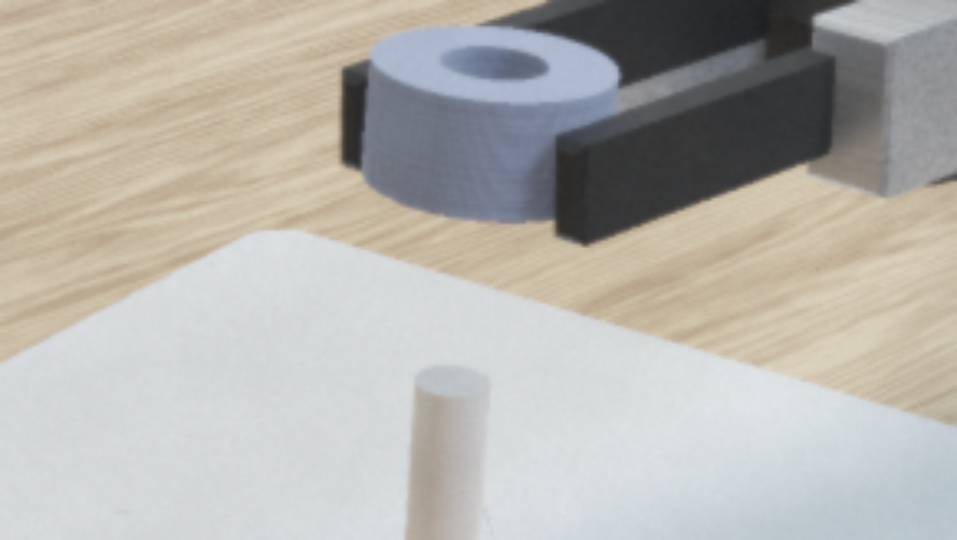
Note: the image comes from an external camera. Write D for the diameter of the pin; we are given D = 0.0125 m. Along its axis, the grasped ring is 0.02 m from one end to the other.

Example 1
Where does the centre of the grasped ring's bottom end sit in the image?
[484, 181]
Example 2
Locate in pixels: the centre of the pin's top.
[452, 380]
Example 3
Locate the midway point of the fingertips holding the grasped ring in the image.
[453, 157]
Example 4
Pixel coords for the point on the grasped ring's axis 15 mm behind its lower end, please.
[492, 92]
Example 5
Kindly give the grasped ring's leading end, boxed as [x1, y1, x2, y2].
[362, 140, 607, 223]
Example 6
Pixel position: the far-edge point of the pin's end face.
[453, 365]
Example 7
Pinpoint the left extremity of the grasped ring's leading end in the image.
[361, 170]
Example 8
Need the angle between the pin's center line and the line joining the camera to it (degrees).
66°
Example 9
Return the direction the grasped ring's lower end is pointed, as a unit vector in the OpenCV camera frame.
[-0.07, 0.96, 0.29]
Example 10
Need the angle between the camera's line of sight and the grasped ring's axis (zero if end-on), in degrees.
71°
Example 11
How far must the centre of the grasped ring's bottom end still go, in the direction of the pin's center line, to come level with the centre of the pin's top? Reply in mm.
34 mm
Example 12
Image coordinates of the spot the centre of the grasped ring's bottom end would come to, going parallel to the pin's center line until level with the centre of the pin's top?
[471, 372]
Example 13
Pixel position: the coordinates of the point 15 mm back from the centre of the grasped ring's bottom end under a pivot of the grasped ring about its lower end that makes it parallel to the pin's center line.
[490, 93]
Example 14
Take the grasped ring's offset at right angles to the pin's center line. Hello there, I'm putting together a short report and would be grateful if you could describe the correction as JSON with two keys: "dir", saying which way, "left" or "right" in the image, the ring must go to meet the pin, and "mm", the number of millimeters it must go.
{"dir": "left", "mm": 3}
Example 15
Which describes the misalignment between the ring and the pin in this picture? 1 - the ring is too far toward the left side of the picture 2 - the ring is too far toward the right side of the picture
2
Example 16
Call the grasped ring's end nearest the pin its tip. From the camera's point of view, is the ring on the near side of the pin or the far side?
The far side.
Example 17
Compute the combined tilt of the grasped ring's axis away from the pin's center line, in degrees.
3°
